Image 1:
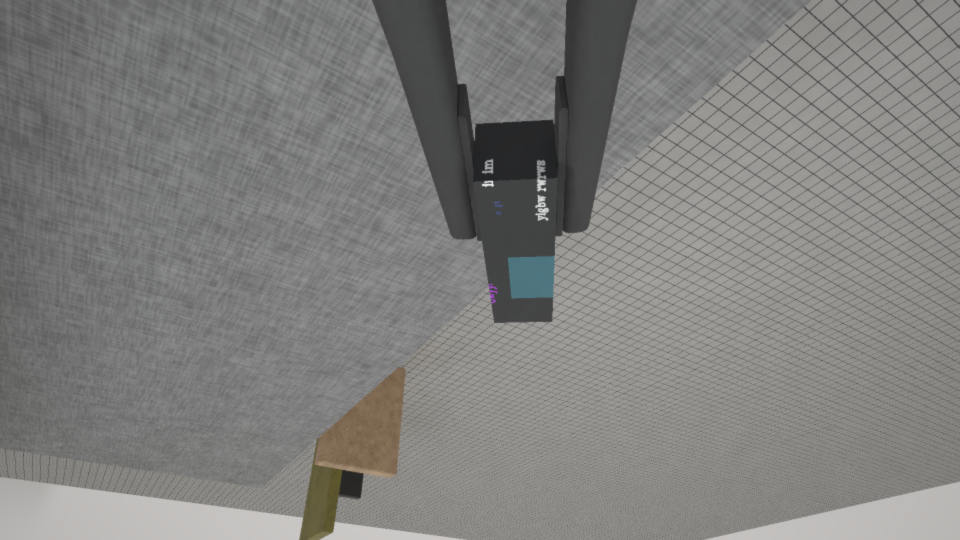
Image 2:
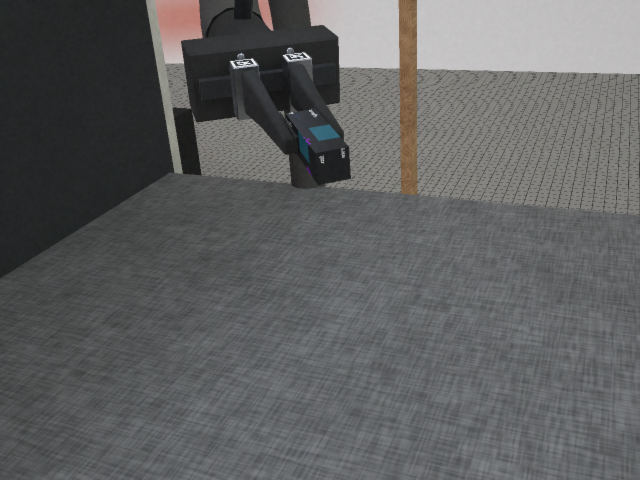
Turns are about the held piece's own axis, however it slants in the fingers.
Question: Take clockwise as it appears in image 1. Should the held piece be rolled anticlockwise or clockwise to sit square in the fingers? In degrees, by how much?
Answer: 2° anticlockwise
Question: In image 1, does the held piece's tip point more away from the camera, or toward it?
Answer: Away
